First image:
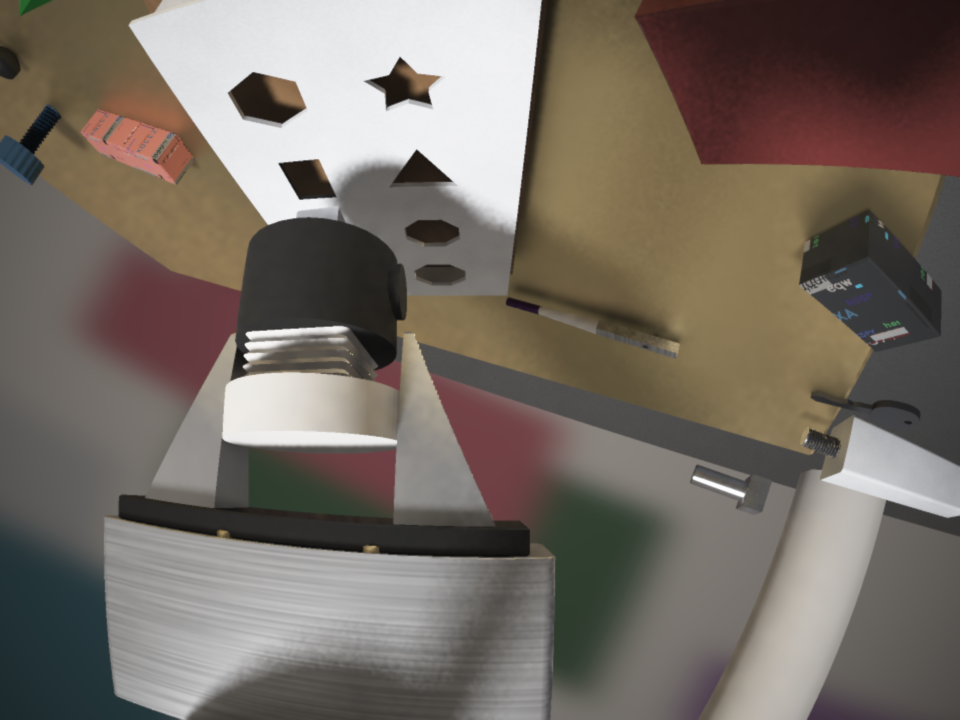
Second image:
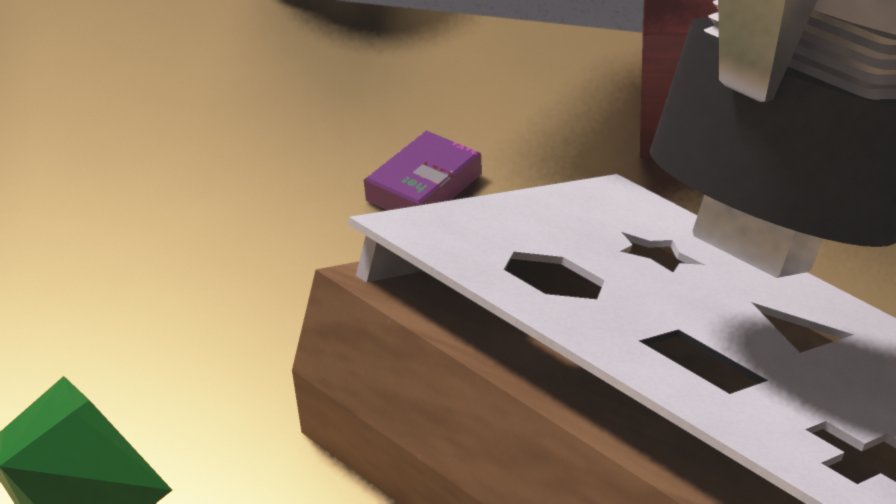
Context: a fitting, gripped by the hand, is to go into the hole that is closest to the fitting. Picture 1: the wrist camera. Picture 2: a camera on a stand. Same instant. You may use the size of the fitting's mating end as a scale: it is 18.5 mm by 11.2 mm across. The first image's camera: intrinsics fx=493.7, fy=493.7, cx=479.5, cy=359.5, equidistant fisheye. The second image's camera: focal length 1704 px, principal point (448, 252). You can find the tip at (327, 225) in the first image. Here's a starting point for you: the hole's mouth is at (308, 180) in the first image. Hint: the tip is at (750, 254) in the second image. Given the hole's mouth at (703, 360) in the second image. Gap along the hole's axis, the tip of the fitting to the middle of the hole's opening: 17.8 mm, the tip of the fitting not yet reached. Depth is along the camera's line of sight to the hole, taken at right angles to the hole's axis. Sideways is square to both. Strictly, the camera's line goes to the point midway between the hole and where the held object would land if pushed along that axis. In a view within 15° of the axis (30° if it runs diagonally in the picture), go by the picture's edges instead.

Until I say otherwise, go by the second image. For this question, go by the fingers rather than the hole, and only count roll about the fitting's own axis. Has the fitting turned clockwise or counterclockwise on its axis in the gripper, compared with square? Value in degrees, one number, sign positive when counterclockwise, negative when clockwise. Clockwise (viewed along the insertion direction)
0.0
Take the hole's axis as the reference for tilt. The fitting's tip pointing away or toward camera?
toward
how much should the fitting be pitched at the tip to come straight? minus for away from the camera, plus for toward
-3.0°
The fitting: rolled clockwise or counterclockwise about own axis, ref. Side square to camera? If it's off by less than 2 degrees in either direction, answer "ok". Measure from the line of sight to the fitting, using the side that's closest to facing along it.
Clockwise
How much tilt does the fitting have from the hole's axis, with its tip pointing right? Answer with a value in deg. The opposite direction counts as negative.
-0.4
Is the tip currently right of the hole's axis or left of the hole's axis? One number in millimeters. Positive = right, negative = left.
2
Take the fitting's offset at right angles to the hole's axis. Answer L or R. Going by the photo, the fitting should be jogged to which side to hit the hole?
L
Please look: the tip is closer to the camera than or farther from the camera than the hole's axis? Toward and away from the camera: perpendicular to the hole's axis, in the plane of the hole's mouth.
Farther
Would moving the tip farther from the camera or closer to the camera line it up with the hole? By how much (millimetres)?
Closer, 10 mm
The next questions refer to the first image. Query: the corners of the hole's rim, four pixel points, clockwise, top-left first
(277, 162), (319, 158), (336, 197), (299, 200)
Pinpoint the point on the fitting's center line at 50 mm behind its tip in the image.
(314, 412)
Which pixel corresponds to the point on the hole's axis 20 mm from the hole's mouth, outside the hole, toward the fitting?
(297, 239)
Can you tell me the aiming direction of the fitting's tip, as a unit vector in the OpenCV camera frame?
[-0.04, -0.96, 0.27]
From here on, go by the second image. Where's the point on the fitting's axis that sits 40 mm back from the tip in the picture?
(826, 36)
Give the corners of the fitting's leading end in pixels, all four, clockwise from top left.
(693, 236), (725, 231), (807, 272), (776, 278)
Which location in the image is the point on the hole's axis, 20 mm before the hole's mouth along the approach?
(738, 257)
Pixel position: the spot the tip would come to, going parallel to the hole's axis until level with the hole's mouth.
(719, 343)
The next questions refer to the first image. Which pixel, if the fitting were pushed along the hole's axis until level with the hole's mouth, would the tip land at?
(336, 172)
